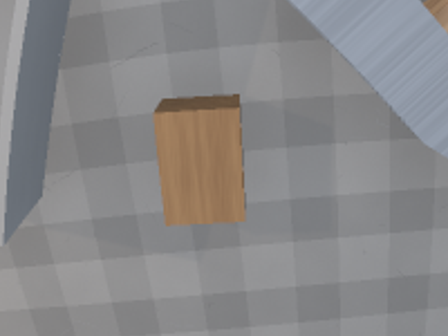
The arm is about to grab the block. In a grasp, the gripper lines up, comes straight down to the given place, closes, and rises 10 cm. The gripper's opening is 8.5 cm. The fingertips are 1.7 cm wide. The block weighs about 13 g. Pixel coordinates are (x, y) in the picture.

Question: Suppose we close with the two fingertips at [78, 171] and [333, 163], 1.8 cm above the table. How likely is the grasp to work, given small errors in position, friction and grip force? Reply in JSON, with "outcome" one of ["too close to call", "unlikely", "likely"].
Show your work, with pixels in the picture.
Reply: Way in: clear.
The fingers overlap it by 0.3 cm from their tips.
Width at the pads: 2.6 cm
Once gripped, the pads press on it head-on.
Weight: about 13 g
Center of mass: [202, 158], 0.0 cm horizontally from the middle of where it's gripped
The pads can hold that.
Answer: {"outcome": "likely"}
